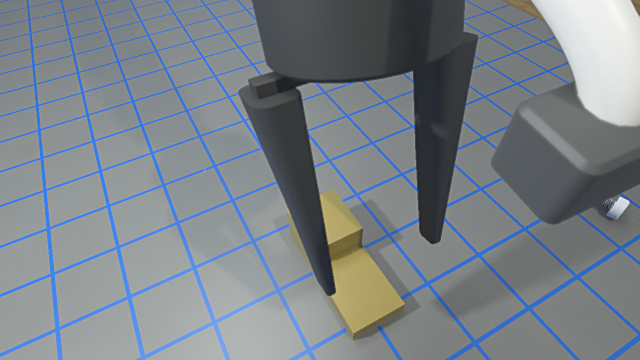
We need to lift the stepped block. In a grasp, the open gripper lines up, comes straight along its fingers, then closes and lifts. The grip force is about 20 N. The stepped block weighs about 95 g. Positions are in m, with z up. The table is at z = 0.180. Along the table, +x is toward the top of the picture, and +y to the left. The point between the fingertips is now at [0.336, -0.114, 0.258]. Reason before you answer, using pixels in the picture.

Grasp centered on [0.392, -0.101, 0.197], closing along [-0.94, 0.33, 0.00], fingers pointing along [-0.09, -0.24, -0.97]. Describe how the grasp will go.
Open fingertips: [338, 275] and [362, 209]
Their height above the table: 0.017 m
Way in: clear.
The fingers overlap it by 0.022 m from their tips.
They meet a corner or a slope.
That's too steep for friction to hold.
Answer: It slips out as the fingers close.
